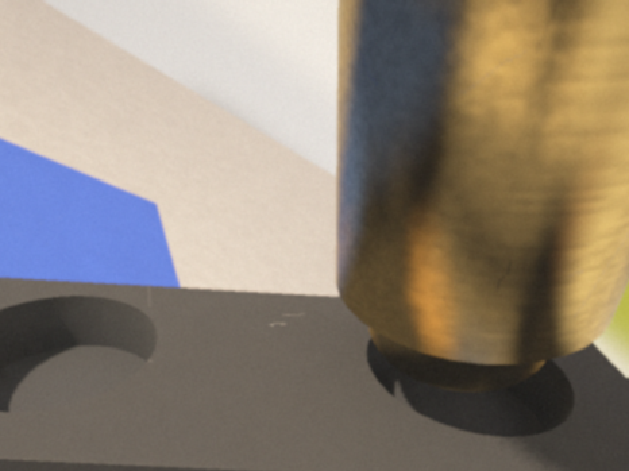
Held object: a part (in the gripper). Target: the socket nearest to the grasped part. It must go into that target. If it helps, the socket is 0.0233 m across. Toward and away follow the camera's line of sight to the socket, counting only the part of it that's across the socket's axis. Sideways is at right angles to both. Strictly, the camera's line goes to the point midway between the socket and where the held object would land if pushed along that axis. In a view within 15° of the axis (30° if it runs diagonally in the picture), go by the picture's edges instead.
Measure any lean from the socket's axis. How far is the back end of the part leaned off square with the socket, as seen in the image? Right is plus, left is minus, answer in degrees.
-3°
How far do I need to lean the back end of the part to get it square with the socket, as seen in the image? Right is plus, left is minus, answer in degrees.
3°
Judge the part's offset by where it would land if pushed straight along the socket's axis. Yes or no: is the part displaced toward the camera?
No
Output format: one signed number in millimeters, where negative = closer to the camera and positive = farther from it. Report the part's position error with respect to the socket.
2.5
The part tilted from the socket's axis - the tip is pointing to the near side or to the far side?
far side
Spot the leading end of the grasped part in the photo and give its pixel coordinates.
(453, 334)
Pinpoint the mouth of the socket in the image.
(465, 365)
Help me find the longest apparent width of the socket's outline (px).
215
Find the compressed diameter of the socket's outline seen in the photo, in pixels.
108
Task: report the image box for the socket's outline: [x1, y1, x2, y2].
[366, 315, 574, 436]
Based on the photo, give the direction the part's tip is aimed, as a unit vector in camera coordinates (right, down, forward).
[0.06, 0.79, 0.61]
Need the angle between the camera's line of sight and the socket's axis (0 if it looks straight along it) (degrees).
58
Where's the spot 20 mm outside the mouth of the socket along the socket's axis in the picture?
(518, 198)
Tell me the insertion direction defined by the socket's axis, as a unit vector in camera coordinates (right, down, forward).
[-0.06, 0.85, 0.52]
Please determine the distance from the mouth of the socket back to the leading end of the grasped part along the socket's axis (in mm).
2.3
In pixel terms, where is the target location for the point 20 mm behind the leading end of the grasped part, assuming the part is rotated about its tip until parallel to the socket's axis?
(502, 164)
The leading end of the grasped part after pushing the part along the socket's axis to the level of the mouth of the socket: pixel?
(449, 350)
